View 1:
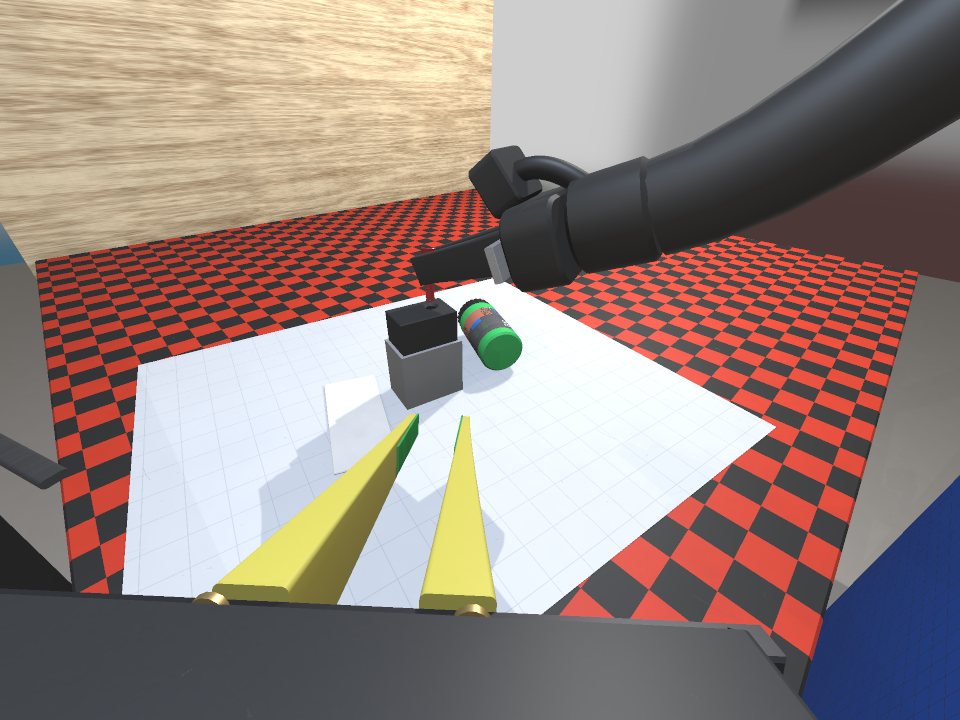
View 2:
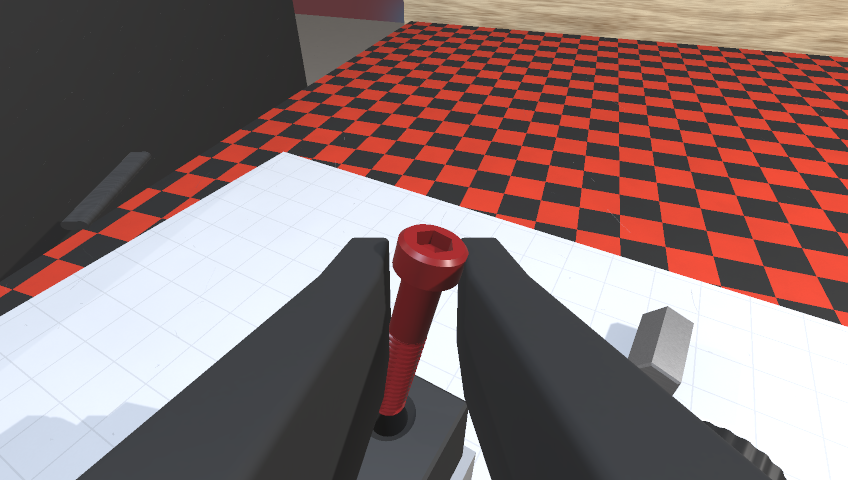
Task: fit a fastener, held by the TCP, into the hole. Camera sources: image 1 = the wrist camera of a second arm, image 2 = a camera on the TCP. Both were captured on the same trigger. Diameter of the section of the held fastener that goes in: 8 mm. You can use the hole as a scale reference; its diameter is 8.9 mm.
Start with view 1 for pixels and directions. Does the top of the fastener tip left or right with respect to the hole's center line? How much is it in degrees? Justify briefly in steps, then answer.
Tip at (430, 300)
30 mm back along its center line: (429, 264)
If it were straight, that would be at (428, 266)
The difference has a component of 0.9 px right
At about 1.24 px/mm, that's 0.9 / 1.24 = 0.7 mm
Its top leans asin(0.7 / 30) = 1° that way, so its tip points left
Final answer: 1° right
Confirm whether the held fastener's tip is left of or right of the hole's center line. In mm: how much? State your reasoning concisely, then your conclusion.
Tip at (430, 300), hole at (430, 306)
Gap along the axis ≈ 4.9 mm
Pushed straight in, it lands at (430, 305)
Its miss has a component of 0.2 px left
Scale that way ≈ 1.18 px/mm
Offset = 0.2 / 1.18 = 0.2 mm
Final answer: 0.2 mm left
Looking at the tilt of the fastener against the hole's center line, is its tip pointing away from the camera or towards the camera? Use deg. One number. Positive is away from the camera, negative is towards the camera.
-15
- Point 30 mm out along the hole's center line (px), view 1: (428, 272)
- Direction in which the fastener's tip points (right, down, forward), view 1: [0.00, 0.95, 0.31]
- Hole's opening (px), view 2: (388, 413)
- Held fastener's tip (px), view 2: (387, 400)
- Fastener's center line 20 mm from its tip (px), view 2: (406, 337)
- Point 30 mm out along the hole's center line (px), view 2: (379, 329)
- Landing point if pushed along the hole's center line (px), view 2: (388, 412)
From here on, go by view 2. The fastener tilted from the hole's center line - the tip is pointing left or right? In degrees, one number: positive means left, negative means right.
14
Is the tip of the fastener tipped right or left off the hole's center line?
Left
